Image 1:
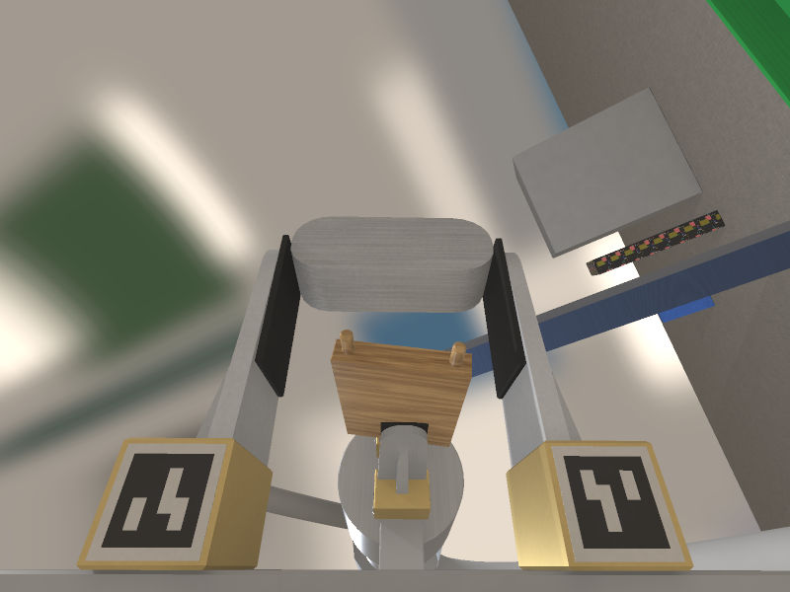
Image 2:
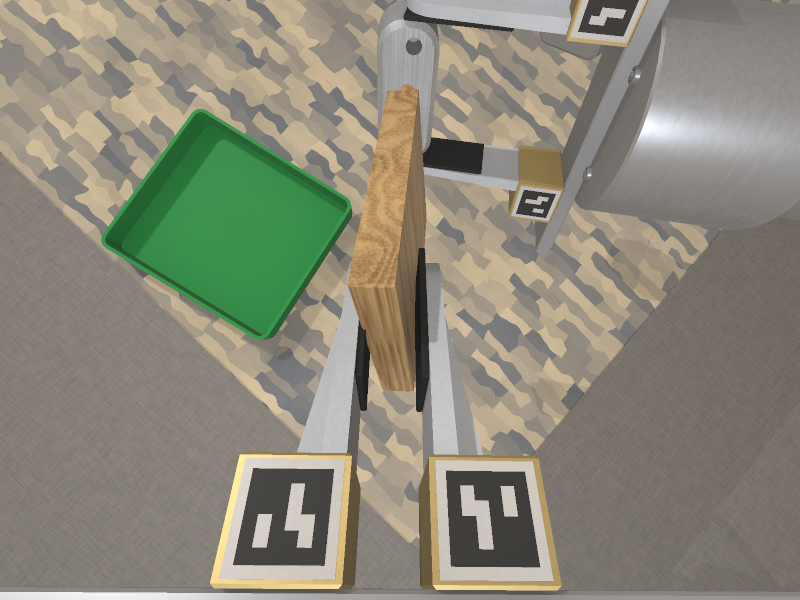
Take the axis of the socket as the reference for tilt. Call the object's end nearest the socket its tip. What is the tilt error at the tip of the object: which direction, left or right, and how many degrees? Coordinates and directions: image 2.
Right, 4.6°
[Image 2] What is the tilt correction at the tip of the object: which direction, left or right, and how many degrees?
Left, 4.6°
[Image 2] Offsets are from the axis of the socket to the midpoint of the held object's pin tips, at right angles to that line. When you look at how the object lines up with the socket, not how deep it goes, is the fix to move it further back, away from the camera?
No
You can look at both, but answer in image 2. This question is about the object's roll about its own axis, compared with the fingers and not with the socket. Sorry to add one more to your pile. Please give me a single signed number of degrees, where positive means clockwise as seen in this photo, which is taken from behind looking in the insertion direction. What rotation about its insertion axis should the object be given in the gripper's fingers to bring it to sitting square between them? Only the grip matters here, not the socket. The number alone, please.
7.2
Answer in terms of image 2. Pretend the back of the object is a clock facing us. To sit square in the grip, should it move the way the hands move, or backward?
It should move the way the hands move, 7.2°.
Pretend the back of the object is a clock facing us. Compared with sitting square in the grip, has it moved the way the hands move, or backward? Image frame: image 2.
It has moved backward, 7.2°.
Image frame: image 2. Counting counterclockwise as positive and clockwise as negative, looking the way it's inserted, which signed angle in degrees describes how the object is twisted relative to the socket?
7.1°
